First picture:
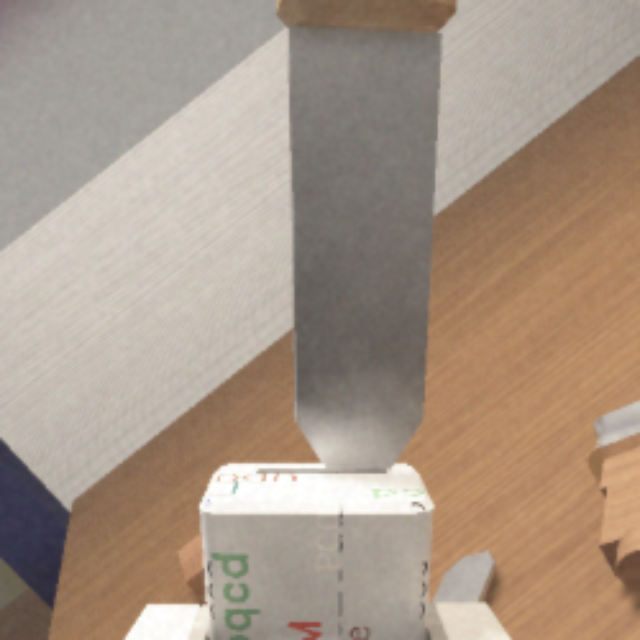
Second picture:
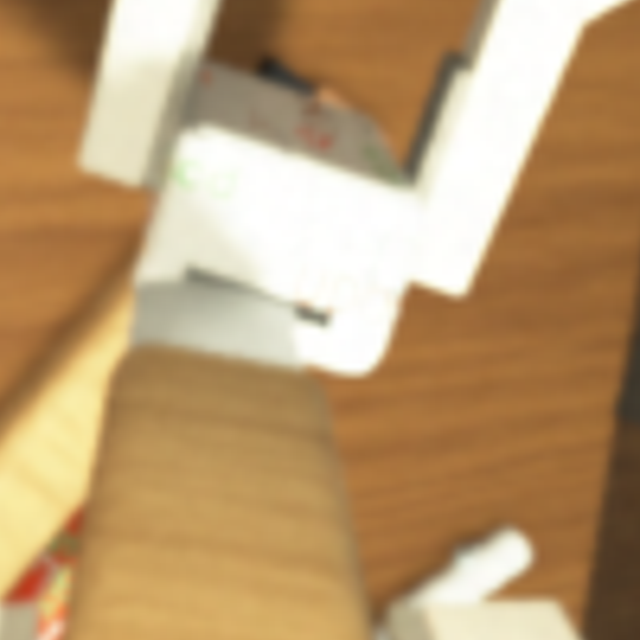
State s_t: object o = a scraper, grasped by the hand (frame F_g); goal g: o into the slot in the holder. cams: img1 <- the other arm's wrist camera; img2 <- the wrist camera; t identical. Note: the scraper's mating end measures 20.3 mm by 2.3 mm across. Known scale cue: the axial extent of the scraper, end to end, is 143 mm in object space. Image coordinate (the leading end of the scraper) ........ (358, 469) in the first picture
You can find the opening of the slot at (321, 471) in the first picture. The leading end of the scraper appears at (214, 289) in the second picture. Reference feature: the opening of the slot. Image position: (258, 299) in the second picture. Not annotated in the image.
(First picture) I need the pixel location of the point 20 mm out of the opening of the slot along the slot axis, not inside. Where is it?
(321, 340)
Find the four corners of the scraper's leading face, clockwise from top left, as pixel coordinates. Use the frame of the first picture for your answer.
(326, 469), (389, 467), (391, 469), (327, 471)
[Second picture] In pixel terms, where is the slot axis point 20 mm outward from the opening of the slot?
(262, 336)
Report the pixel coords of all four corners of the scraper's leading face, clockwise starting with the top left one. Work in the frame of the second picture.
(175, 277), (254, 292), (253, 300), (173, 286)
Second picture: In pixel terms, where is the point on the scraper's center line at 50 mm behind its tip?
(214, 391)
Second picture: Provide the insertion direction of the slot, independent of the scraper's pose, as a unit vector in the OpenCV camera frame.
[-0.03, -0.39, 0.92]
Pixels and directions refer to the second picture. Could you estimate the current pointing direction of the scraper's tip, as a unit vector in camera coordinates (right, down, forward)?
[-0.03, -0.39, 0.92]
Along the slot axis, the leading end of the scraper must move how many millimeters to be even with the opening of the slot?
0 mm
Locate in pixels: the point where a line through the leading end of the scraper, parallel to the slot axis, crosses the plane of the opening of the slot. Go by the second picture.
(214, 288)
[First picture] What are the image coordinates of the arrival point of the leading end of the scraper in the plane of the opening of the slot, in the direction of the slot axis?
(358, 470)
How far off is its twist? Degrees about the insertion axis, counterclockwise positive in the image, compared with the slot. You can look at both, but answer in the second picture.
+8
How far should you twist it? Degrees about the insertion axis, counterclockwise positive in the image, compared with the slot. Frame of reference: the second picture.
-8
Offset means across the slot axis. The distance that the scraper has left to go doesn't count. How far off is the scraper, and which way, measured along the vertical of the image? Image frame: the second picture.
1 mm toward the top
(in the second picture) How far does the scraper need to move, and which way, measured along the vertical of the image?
1 mm toward the bottom
